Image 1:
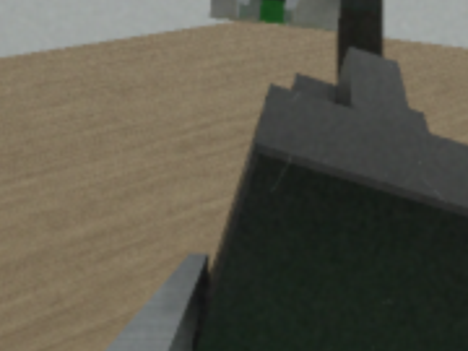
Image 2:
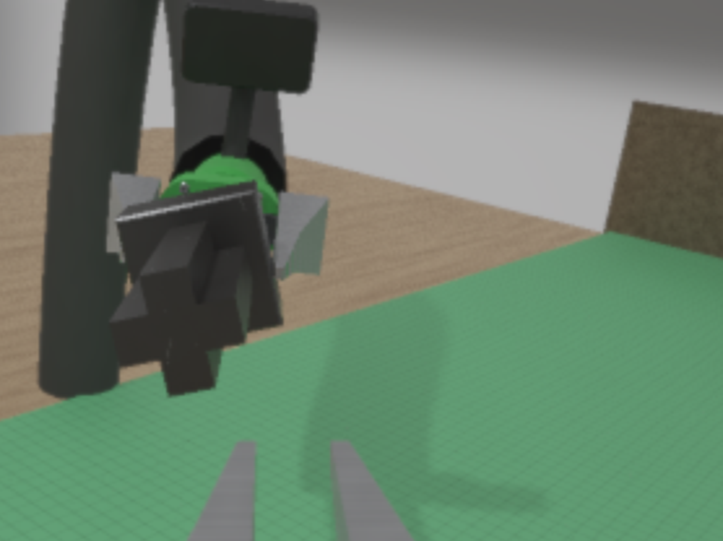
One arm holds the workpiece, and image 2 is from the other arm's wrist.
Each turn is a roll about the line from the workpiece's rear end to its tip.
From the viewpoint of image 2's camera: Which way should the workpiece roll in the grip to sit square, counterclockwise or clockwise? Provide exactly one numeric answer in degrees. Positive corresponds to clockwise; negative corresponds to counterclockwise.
+18.1

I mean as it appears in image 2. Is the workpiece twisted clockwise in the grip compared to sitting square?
no

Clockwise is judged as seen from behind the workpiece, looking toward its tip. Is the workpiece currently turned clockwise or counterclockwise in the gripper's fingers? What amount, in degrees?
clockwise, 18.1°

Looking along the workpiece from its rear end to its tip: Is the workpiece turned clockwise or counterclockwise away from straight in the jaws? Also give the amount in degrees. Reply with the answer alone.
clockwise, 18.1°
